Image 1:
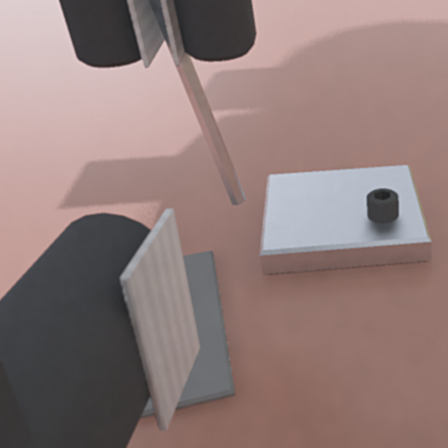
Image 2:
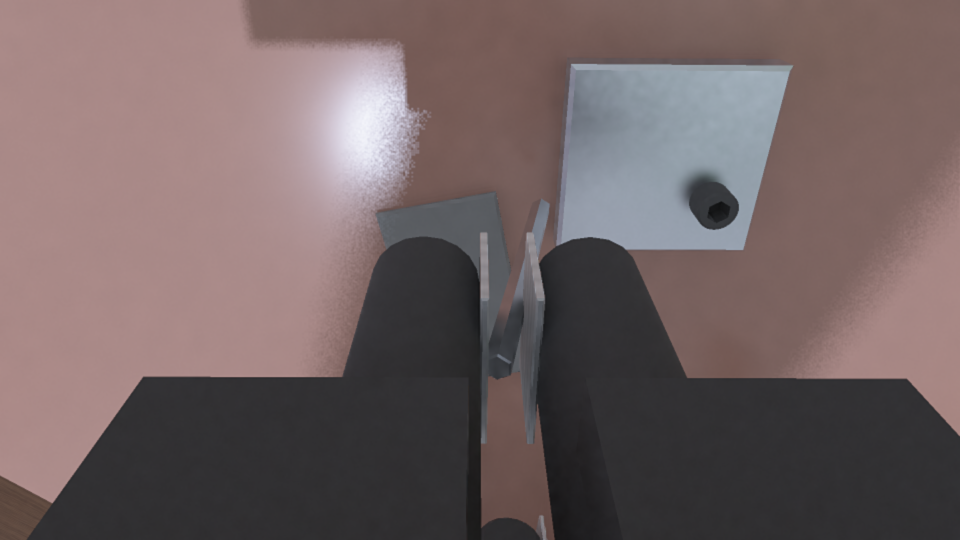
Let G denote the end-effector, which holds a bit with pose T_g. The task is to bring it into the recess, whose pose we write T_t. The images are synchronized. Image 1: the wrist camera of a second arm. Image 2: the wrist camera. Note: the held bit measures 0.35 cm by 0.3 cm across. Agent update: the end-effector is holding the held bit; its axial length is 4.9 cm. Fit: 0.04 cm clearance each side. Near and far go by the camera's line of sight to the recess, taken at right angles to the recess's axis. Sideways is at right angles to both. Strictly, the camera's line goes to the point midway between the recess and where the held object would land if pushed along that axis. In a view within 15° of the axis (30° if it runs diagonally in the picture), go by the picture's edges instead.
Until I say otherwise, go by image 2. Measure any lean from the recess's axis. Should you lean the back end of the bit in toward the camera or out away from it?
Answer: away
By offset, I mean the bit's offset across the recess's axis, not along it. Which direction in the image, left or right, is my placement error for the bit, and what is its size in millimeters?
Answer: Left, 27 mm
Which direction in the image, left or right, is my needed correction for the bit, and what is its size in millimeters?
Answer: Right, 27 mm
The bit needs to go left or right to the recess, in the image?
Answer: Right
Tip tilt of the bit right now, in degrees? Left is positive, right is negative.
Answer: -8°
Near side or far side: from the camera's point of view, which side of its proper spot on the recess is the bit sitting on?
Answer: Near side
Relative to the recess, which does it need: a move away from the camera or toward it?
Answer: away
